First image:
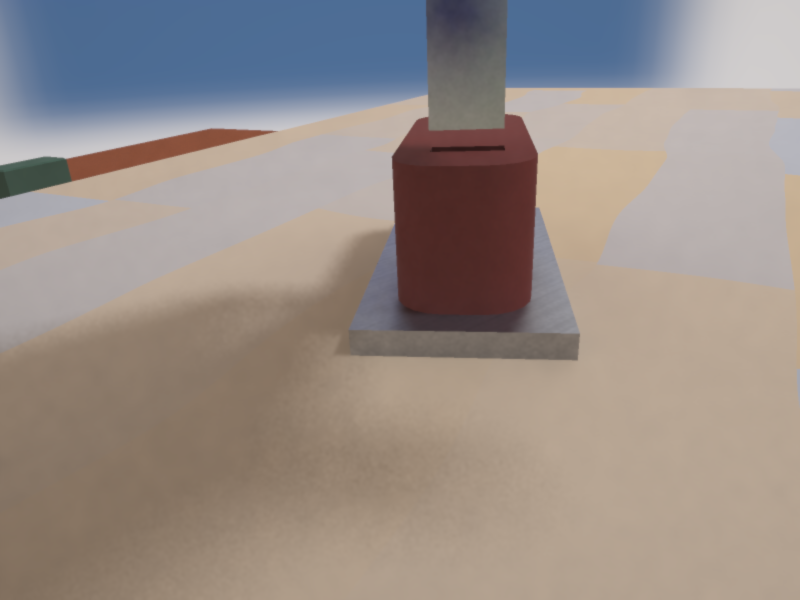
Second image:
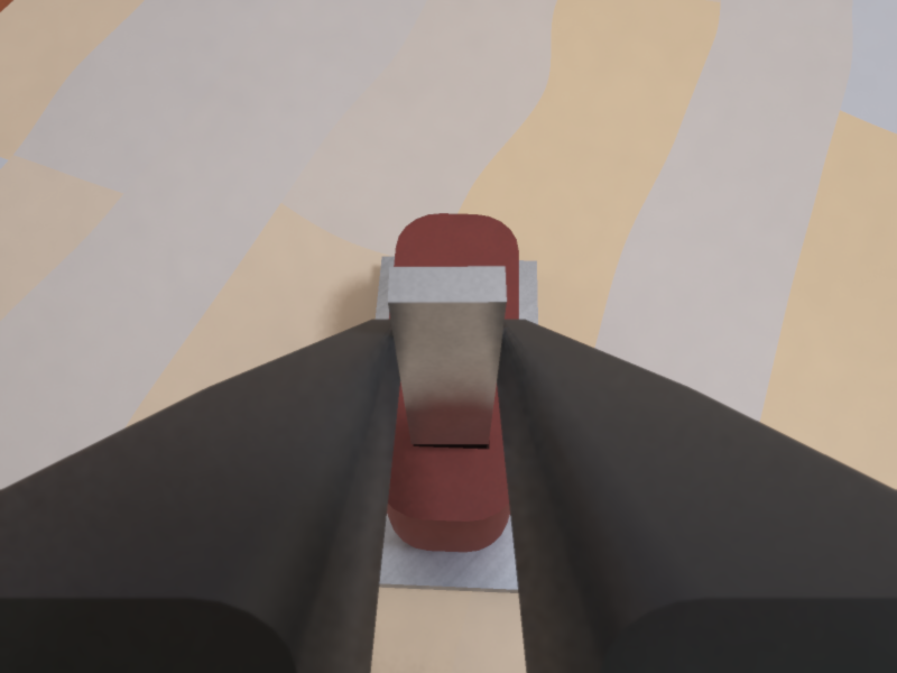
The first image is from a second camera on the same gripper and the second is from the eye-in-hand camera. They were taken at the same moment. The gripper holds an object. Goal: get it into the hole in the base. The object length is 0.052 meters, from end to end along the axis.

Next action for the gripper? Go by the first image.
Roll the object 2° clockwise, as seen from its tail end. Move the object 0.8 mm farther from the camera. Then slide it straight in.
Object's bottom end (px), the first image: (466, 127)
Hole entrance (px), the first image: (467, 148)
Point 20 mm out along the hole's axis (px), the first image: (467, 42)
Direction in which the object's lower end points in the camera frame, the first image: [0.04, 0.92, 0.40]
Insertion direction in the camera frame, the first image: [0.04, 0.92, 0.40]
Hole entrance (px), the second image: (451, 434)
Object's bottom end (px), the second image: (449, 431)
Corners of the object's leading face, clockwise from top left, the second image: (412, 418), (487, 418), (488, 444), (411, 444)
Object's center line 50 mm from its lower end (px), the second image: (447, 294)
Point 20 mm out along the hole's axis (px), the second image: (451, 394)
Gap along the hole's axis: 4.3 mm
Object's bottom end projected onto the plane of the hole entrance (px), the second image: (450, 438)
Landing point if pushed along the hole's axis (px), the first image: (466, 149)
